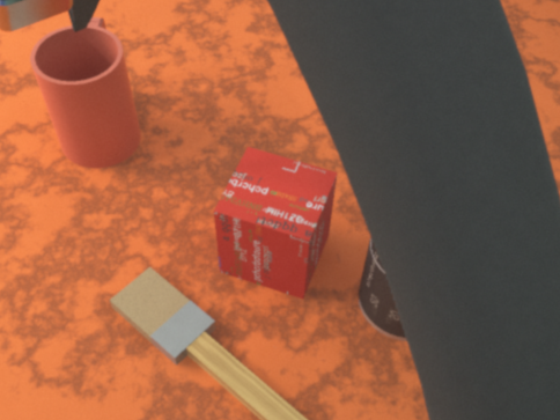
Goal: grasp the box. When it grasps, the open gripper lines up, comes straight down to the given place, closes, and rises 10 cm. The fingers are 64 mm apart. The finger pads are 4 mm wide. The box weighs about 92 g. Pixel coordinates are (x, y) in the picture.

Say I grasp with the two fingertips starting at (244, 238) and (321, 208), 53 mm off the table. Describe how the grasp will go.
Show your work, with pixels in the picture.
Way in: a finger hits the box at (244, 218).
Answer: A finger hits the box on the way in.
